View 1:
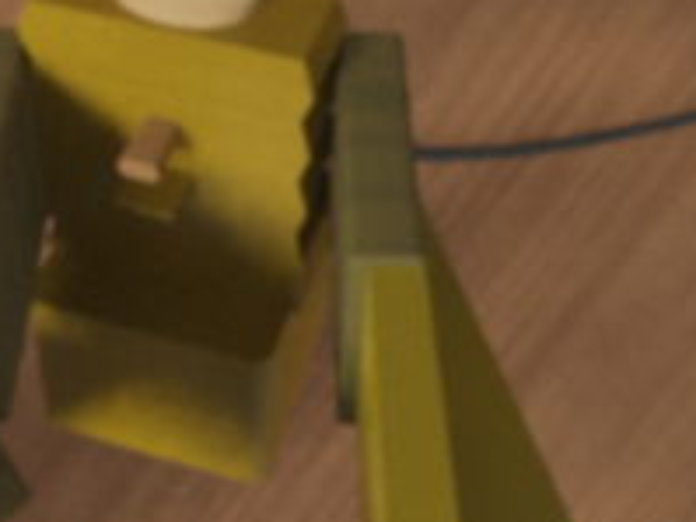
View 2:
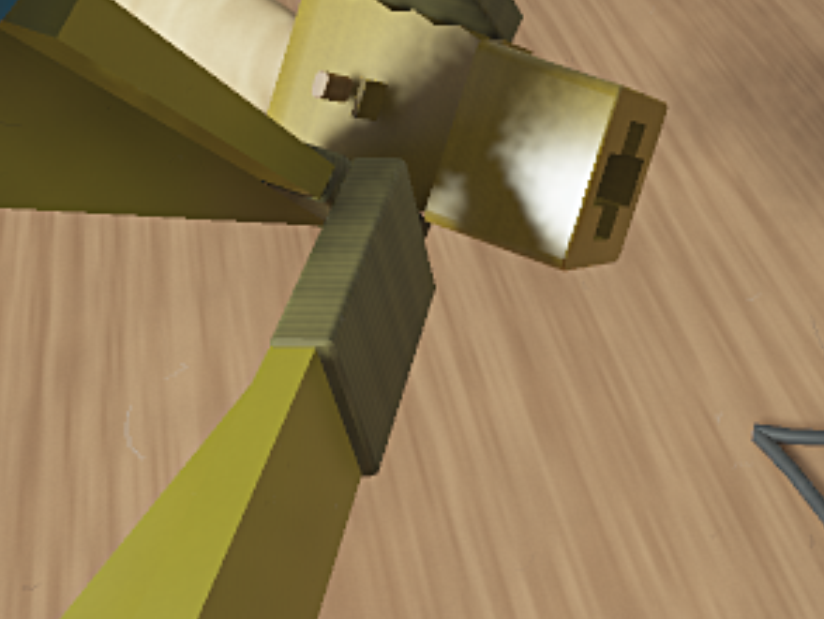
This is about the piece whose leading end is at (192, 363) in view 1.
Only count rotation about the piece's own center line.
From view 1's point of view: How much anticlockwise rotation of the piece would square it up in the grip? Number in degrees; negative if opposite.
+17

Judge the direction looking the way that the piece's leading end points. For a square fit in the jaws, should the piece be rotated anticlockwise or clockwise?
anticlockwise

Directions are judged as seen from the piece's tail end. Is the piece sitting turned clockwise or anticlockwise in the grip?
clockwise

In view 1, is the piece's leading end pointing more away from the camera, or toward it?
away
